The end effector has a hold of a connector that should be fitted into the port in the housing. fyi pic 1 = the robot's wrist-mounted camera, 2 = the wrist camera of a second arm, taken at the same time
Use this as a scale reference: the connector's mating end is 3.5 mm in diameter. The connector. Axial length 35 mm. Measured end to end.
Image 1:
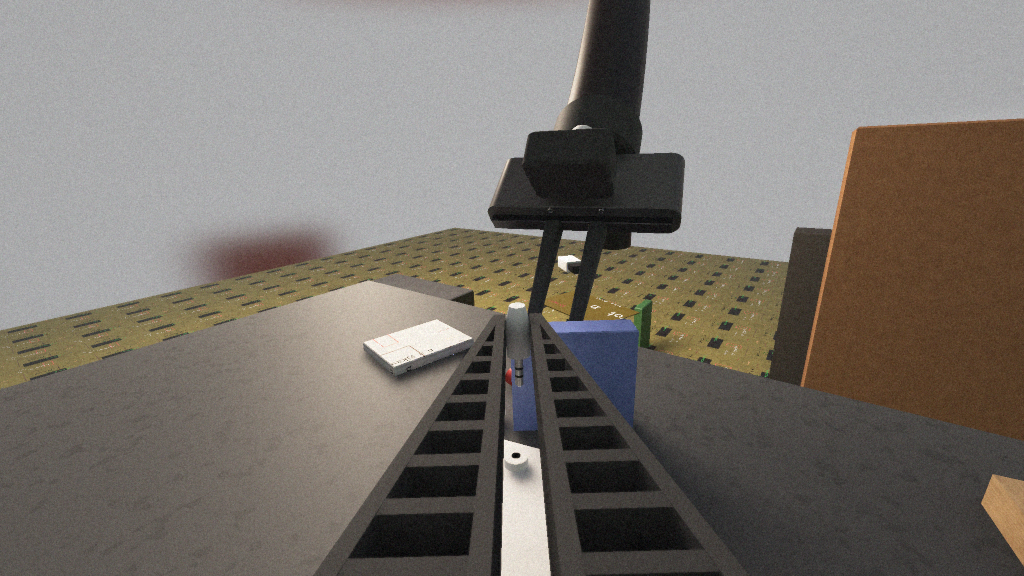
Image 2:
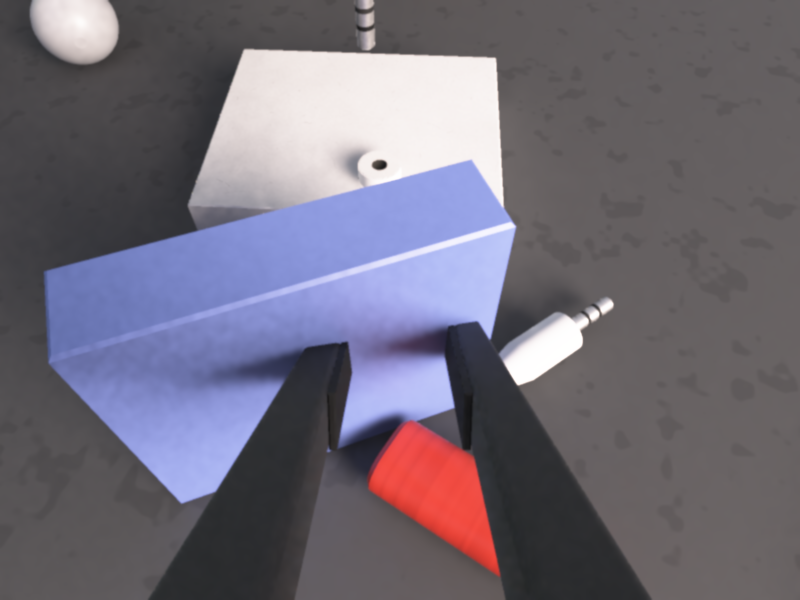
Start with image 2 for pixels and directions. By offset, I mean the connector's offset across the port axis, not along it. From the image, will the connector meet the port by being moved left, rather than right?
No
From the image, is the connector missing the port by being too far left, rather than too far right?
Yes
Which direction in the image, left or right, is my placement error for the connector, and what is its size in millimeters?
Left, 1.8 mm
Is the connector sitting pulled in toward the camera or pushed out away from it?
Pulled in toward the camera, 2.6 mm.
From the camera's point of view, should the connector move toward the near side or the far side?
Toward the far side.
